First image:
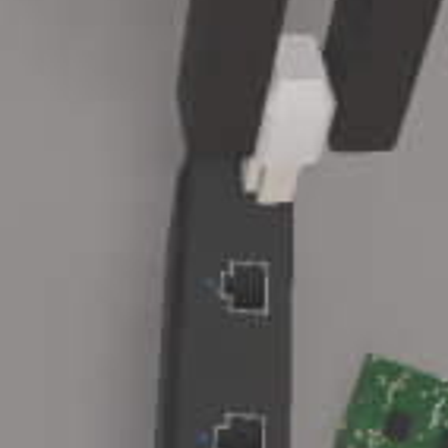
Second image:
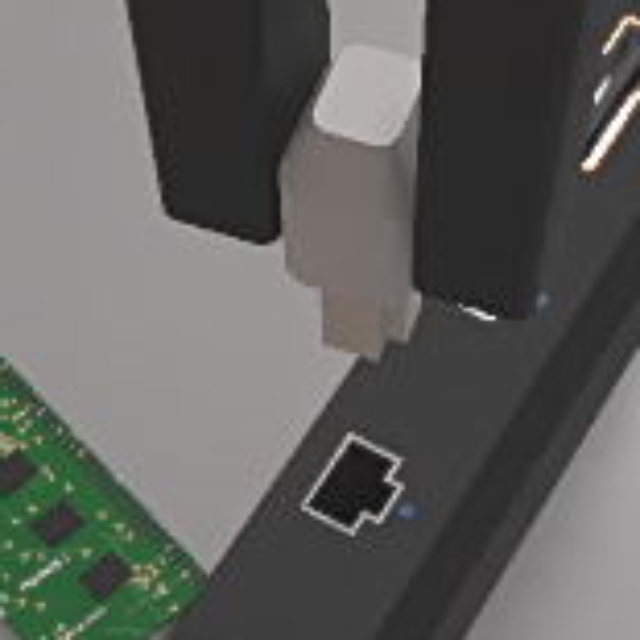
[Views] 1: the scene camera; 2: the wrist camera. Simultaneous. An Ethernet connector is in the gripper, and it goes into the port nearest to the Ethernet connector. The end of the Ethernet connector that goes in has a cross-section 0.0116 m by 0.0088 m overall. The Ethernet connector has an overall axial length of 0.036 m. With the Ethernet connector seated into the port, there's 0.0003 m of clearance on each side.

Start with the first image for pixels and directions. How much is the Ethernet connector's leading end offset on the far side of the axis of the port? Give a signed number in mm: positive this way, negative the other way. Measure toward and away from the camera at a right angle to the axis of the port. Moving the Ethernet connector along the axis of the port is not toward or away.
-2
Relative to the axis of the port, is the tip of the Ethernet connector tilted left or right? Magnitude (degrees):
0°
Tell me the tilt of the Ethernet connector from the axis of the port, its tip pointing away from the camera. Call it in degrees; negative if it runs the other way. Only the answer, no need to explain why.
0
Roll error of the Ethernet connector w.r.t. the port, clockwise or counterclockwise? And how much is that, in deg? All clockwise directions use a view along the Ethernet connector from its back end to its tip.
11° counterclockwise
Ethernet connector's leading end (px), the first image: [269, 180]
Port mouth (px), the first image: [249, 287]
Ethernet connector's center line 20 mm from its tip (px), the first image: [284, 113]
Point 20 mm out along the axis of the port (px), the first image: [262, 232]
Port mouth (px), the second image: [351, 483]
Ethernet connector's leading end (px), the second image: [367, 313]
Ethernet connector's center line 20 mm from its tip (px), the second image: [368, 201]
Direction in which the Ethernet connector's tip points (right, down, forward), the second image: [-0.01, 0.40, 0.92]
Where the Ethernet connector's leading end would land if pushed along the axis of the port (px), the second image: [366, 477]
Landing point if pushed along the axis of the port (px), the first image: [243, 293]
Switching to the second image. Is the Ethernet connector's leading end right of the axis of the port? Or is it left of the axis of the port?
Right
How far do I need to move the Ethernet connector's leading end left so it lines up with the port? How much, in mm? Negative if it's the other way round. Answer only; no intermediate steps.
2
